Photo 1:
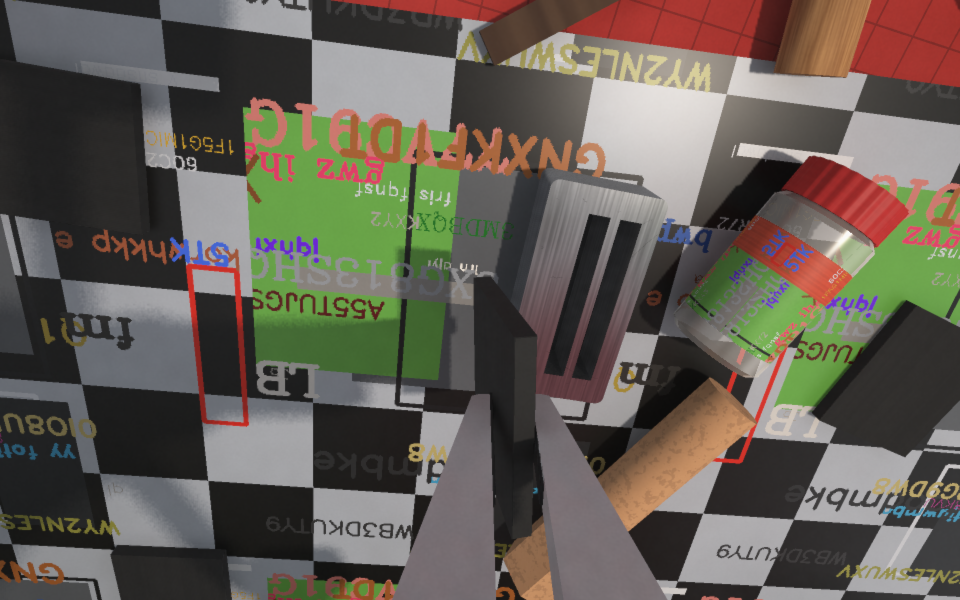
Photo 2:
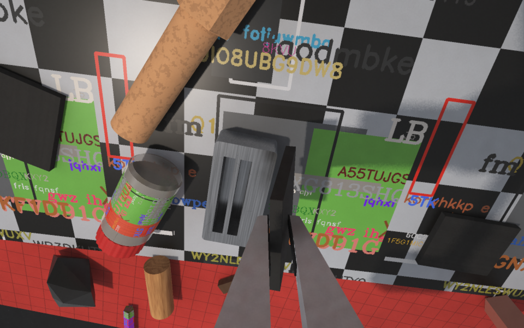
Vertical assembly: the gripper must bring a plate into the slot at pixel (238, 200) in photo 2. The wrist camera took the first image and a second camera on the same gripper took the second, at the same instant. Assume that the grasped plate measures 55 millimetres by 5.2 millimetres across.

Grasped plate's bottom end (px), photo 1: [482, 360]
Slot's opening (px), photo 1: [575, 300]
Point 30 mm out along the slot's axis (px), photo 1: [597, 344]
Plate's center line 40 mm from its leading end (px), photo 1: [516, 430]
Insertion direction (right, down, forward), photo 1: [-0.04, -0.40, 0.92]
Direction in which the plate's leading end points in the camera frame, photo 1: [-0.20, -0.32, 0.92]
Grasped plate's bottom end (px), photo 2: [288, 189]
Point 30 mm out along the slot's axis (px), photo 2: [232, 231]
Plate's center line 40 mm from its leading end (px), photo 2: [277, 240]
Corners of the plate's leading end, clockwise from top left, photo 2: [285, 145], [296, 146], [291, 226], [283, 225]
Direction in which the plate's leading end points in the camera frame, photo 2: [0.20, -0.50, 0.84]
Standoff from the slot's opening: 10.7 mm
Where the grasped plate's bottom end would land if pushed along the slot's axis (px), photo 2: [288, 179]
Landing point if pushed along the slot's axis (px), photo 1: [481, 344]
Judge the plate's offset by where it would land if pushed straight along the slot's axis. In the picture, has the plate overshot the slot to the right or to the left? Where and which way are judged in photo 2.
It has overshot to the right.
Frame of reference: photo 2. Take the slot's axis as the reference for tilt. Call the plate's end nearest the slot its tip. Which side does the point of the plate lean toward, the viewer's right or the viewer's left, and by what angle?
The viewer's right, 10°
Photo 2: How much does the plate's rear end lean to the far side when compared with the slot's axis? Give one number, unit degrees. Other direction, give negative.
5
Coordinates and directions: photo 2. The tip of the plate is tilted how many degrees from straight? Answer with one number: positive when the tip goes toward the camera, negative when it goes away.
+5°
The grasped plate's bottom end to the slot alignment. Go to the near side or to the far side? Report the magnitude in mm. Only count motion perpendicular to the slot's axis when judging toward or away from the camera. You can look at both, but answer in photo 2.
Far side, 17.0 mm
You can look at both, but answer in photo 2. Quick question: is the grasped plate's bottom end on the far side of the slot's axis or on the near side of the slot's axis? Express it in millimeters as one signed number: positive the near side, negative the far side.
17.0
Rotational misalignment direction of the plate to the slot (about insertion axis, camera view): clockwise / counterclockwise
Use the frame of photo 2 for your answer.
counterclockwise
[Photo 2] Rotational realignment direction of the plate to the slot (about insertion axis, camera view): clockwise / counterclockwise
clockwise
